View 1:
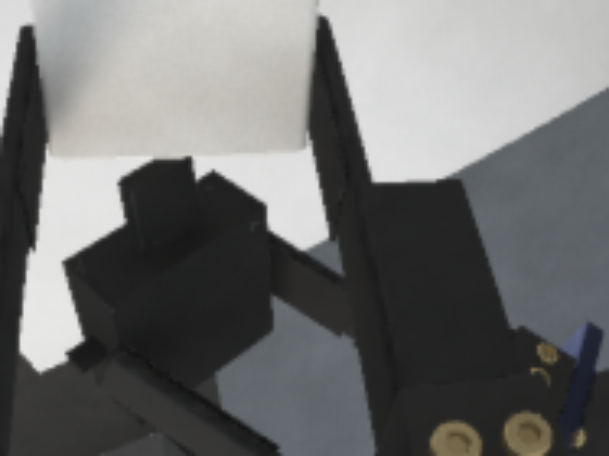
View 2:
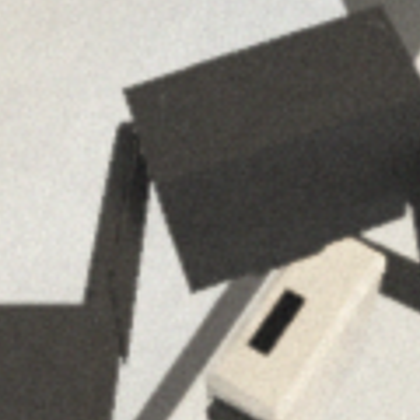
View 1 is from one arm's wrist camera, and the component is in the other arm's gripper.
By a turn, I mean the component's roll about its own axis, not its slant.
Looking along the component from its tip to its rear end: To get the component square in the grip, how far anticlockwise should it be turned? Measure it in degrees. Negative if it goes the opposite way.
+20

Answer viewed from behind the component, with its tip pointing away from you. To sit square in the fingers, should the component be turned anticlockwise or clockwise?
clockwise

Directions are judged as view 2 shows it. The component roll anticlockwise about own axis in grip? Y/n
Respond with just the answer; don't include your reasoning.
yes

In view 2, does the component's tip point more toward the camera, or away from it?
away
